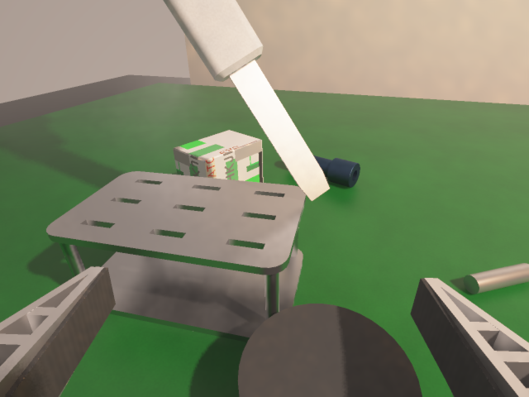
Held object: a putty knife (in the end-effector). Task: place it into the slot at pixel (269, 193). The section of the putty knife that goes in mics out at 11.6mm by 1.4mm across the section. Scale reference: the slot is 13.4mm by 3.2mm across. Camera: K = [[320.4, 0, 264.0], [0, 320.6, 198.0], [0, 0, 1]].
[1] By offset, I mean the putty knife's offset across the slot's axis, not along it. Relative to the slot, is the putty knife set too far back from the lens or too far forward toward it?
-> Too far forward toward the lens, 4.7 mm.
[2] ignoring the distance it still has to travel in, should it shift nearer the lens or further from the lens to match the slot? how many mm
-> further from the lens, 4.7 mm
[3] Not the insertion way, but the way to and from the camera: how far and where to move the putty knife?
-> 4.7 mm farther from the camera
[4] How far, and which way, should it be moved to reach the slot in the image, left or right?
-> 21.8 mm left
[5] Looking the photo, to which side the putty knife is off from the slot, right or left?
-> Right
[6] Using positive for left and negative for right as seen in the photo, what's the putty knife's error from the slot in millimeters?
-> -21.8 mm
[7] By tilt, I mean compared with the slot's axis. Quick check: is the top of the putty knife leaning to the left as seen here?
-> Yes.
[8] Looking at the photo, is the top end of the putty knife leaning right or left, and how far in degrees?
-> Left, 33°
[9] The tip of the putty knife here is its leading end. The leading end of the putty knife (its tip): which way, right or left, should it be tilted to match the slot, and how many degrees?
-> Left, 33°
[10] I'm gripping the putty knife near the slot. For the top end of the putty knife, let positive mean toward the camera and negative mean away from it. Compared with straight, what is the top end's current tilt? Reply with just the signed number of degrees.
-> -13
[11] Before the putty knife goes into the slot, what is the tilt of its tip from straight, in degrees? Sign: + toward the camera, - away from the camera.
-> +13°
